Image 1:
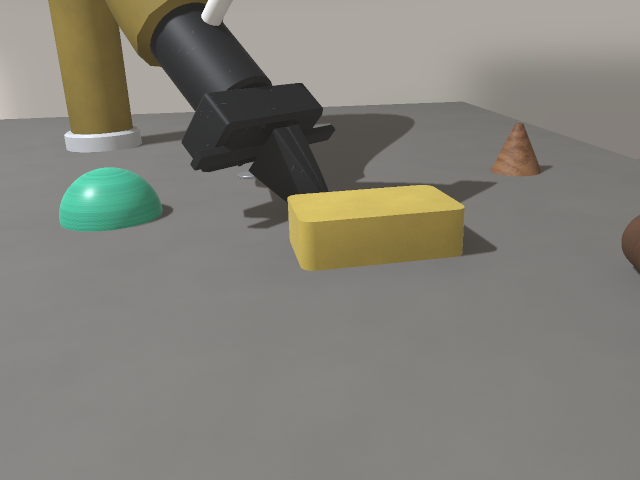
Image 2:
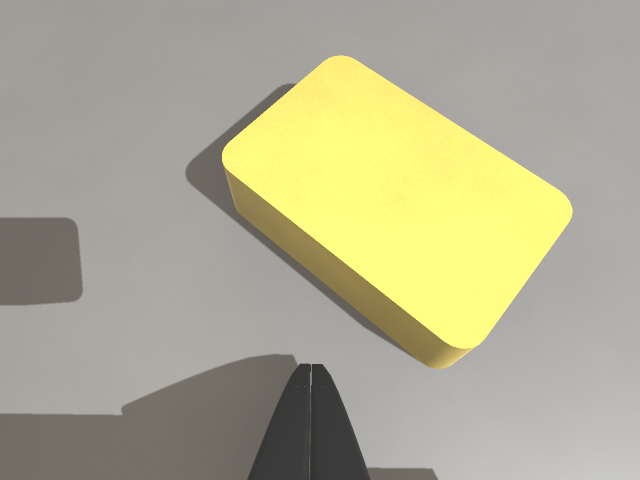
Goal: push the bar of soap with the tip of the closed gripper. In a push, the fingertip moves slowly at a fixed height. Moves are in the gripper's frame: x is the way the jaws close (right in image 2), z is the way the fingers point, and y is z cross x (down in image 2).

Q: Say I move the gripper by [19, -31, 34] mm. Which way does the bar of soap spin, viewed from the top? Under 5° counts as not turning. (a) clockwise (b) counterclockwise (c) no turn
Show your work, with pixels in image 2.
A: The push goes from [310, 387] to [372, 239].
In image 2, it goes mostly up.
The center of mass is at [386, 203]. Projected to the push's height, it's at [383, 213].
The push's line passes through the center of mass.
Pushing up, through the center of mass, slides it with almost no turn.
Answer: c
